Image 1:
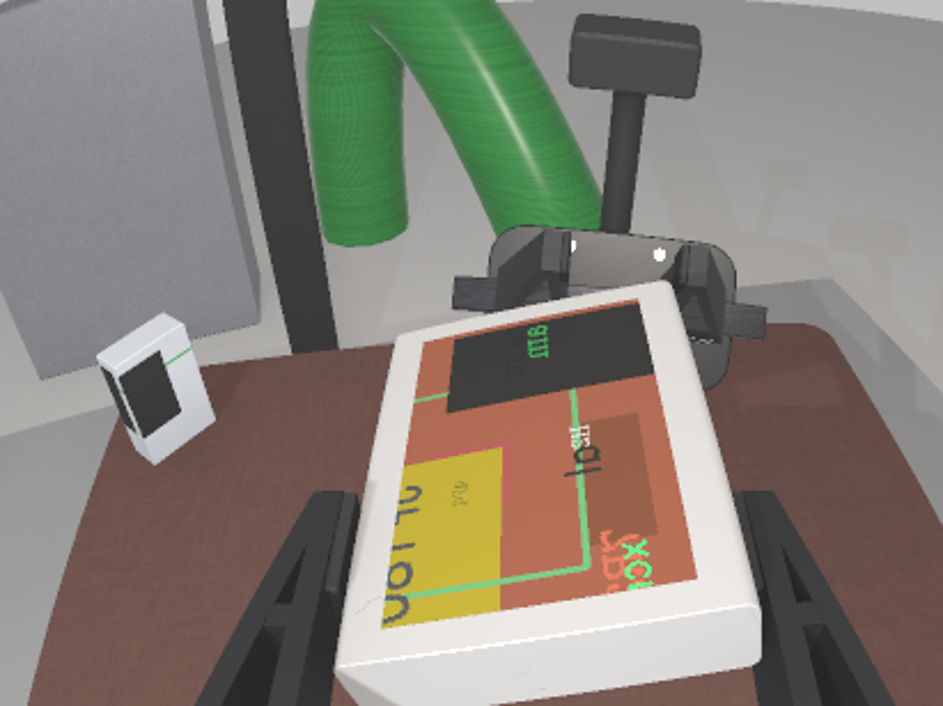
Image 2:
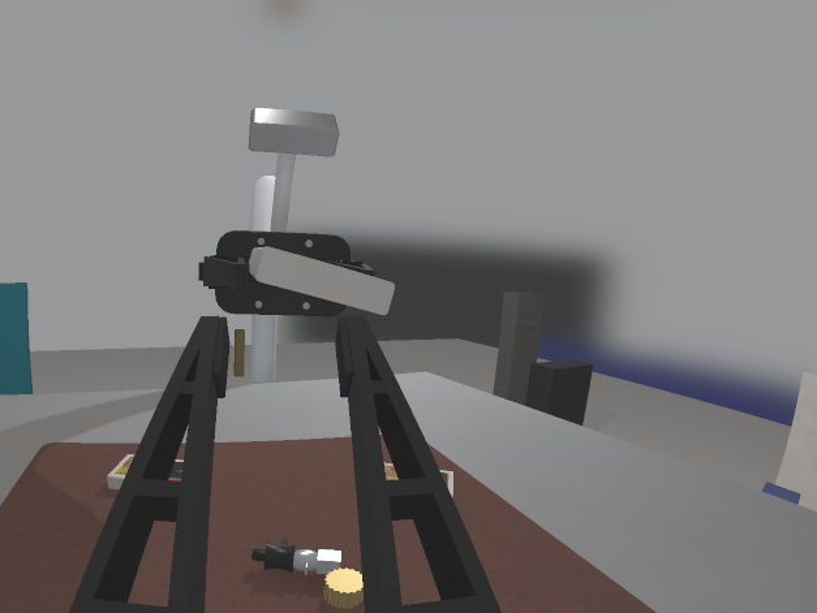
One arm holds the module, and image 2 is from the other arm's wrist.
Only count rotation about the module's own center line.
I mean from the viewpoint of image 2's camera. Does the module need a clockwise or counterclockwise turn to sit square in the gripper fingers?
Counterclockwise
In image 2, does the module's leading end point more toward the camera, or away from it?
Toward
